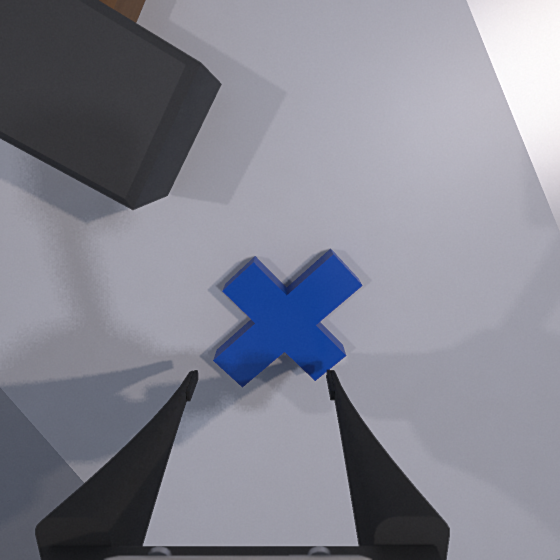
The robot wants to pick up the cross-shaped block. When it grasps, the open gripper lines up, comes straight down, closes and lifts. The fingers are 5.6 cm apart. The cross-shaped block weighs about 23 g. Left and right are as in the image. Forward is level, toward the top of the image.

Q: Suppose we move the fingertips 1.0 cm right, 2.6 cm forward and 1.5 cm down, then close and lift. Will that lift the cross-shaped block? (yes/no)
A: yes

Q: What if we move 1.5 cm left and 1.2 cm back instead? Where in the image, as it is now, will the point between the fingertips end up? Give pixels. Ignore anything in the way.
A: [228, 398]

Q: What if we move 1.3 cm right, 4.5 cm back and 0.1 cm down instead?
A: [291, 457]
